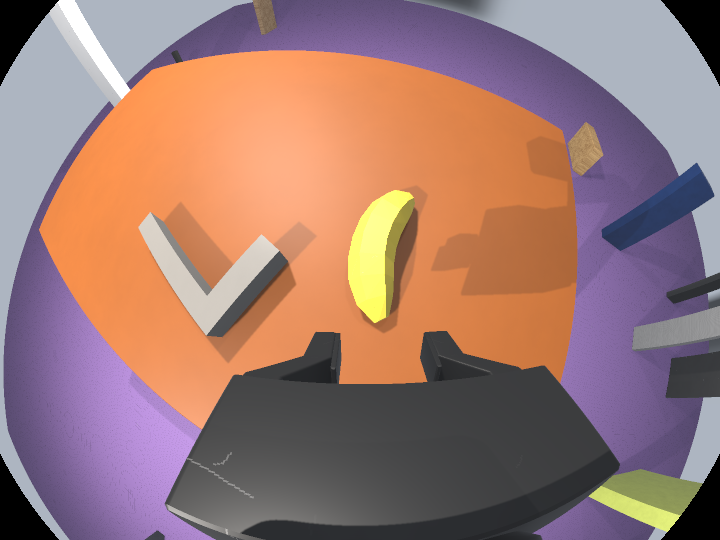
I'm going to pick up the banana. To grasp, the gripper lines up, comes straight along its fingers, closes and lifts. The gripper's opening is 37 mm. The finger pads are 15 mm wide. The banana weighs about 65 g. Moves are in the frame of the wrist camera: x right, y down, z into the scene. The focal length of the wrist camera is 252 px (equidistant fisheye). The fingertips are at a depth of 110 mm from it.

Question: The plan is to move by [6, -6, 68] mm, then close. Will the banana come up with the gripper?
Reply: No.

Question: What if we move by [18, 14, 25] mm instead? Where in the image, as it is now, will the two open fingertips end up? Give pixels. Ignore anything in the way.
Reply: [377, 356] and [440, 354]

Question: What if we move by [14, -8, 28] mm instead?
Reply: [370, 317] and [434, 316]

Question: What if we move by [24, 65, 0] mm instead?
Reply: [388, 453] and [453, 447]
